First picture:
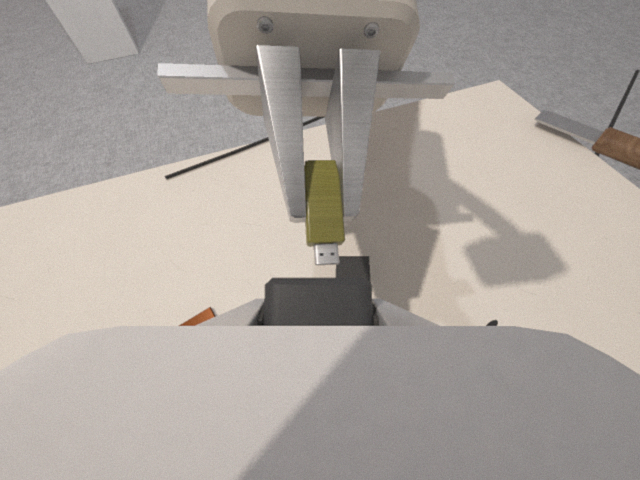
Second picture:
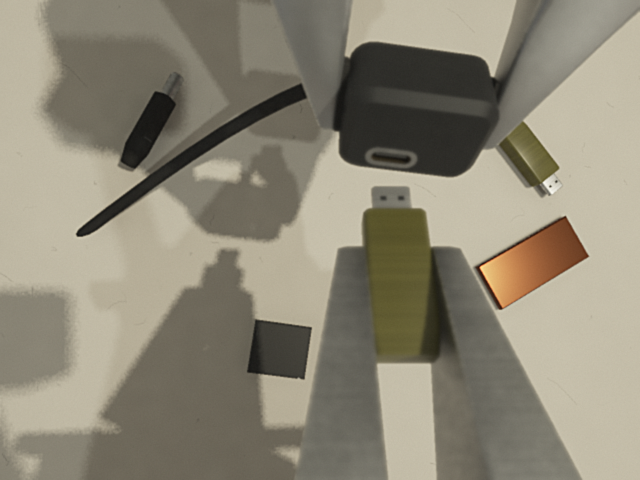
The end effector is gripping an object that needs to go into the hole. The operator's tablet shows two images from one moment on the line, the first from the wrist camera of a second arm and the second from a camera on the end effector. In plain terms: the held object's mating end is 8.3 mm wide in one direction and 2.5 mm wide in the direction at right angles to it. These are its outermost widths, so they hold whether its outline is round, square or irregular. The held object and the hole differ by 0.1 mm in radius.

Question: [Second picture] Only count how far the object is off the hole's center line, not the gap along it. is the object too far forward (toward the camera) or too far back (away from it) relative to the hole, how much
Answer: too far back, 4.4 mm
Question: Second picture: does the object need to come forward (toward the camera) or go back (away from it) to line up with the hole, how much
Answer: forward, 4.4 mm
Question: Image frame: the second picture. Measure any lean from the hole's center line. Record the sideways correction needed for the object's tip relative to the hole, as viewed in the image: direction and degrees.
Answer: Right, 3°
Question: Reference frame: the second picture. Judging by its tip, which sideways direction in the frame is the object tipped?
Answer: Left
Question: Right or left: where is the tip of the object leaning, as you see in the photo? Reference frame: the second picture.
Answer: left
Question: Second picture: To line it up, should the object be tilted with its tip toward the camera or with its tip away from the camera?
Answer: Tilt it 5° with its tip away from the camera.
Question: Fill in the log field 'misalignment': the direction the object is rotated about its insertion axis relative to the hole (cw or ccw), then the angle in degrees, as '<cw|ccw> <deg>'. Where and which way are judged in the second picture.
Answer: ccw 6
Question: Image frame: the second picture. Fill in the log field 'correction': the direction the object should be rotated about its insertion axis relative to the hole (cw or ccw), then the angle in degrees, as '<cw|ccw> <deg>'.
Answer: cw 6
